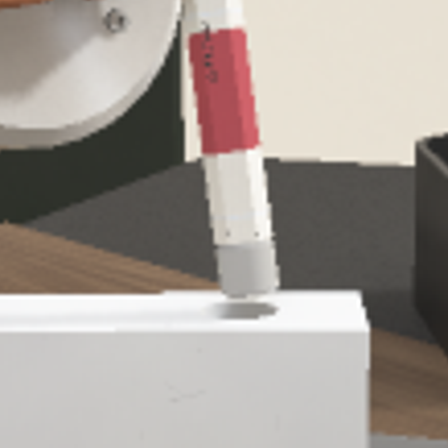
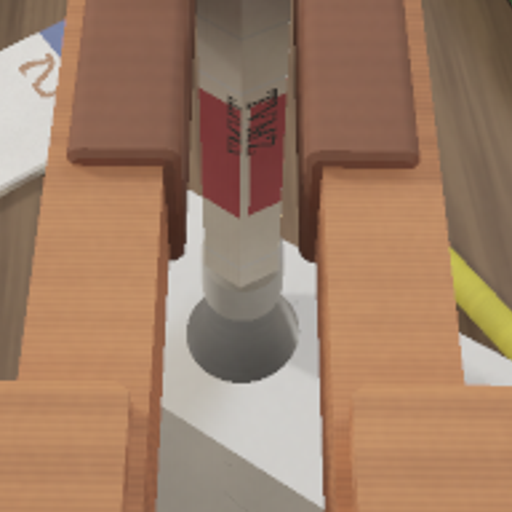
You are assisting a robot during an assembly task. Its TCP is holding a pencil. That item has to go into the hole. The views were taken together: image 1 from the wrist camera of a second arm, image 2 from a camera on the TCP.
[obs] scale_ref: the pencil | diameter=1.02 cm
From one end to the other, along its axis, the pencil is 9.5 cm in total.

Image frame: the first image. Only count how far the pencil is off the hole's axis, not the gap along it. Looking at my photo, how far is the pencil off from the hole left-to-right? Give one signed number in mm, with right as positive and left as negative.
+2.1 mm

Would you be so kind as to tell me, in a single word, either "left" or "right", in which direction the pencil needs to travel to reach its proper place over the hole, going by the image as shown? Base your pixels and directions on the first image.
left

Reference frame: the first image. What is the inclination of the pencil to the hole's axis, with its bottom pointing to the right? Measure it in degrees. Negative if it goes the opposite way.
7

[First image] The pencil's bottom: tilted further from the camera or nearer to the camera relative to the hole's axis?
Nearer

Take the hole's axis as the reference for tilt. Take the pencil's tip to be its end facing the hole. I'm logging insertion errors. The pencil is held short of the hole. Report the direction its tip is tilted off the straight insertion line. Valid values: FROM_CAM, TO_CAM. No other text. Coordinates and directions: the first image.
TO_CAM

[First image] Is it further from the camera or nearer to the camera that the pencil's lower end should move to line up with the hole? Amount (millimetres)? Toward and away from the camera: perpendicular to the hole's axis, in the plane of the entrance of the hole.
Further, 3.3 mm
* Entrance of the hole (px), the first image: (239,310)
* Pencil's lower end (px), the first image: (250,294)
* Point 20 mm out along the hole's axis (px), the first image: (238,198)
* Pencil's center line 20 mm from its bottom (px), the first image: (235,180)
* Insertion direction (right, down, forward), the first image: [0.02, 0.97, 0.23]
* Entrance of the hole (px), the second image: (242,330)
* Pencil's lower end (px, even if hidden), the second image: (242,285)
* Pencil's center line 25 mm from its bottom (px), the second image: (243,179)
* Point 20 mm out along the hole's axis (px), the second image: (235,227)
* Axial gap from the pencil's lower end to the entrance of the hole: 3.7 mm
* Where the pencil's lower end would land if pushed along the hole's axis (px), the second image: (243,303)
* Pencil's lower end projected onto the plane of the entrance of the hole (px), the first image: (251,314)

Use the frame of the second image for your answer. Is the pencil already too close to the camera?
No

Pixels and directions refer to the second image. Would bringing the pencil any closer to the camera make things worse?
No

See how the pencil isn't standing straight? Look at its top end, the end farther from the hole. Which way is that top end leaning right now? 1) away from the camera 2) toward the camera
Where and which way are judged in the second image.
2

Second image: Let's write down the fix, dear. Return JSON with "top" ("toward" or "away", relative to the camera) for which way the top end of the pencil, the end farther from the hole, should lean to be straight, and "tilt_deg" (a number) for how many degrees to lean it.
{"top": "away", "tilt_deg": 9}
